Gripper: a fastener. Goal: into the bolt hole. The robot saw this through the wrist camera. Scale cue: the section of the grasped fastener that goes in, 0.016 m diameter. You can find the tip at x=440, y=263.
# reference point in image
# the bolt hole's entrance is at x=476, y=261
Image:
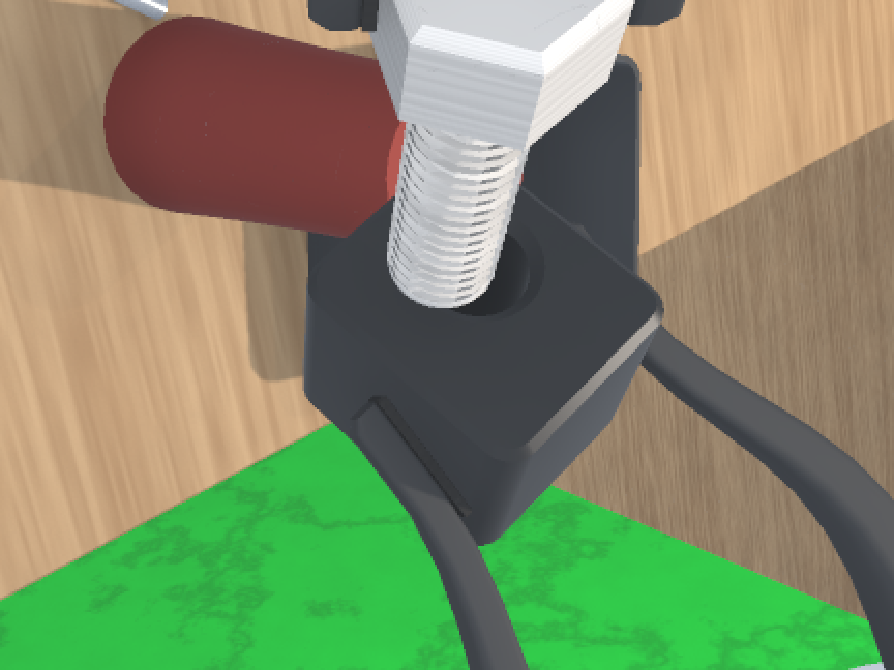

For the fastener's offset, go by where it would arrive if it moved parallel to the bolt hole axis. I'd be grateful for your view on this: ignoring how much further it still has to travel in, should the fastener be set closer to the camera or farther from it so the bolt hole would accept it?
farther
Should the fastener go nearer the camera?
No
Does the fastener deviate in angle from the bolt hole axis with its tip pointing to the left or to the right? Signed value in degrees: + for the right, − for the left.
0
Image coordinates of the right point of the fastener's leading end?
x=489, y=274
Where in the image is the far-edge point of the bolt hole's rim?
x=486, y=216
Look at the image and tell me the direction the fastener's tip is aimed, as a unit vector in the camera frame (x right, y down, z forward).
[0.01, 0.52, 0.85]
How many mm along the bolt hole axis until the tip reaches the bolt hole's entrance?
9.1 mm
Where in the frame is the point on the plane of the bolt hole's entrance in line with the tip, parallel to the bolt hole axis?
x=434, y=292
